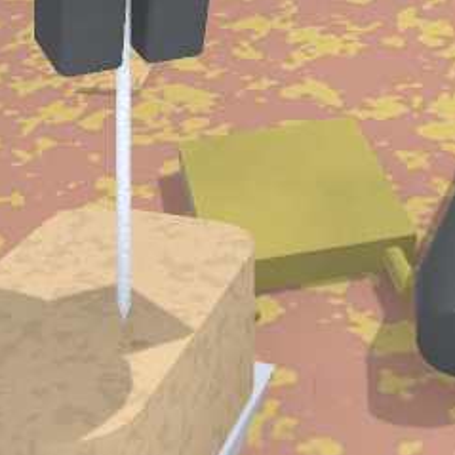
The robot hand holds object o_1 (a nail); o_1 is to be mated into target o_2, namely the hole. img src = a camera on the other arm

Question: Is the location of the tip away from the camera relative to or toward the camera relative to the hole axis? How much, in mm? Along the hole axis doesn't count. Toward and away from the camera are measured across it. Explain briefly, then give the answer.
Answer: Tip at (124, 319), hole at (138, 343)
Gap along the axis ≈ 0.5 mm
Pushed straight in, it lands at (124, 321)
Its miss has a component of 22.3 px away from the camera
Scale that way ≈ 2.86 px/mm
Offset = 22.3 / 2.86 = 7.8 mm
=> 7.8 mm away
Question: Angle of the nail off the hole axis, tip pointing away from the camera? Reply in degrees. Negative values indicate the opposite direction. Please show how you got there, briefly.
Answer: Tip at (124, 319)
30 mm back along its center line: (123, 164)
If it were straight, that would be at (113, 166)
The difference has a component of 1.8 px away from the camera
At about 2.23 px/mm, that's 1.8 / 2.23 = 0.8 mm
Its back end leans asin(0.8 / 30) = 2° that way, so its tip points toward the camera
=> -2
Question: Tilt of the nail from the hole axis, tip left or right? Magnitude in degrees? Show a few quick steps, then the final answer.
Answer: Tip at (124, 319)
30 mm back along its center line: (123, 164)
If it were straight, that would be at (113, 166)
The difference has a component of 10.4 px right
At about 5.95 px/mm, that's 10.4 / 5.95 = 1.7 mm
Its back end leans asin(1.7 / 30) = 3° that way, so its tip points left
=> 3° left
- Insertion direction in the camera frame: [0.01, 0.86, 0.51]
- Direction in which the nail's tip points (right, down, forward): [-0.04, 0.87, 0.48]
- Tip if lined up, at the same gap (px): (138, 341)
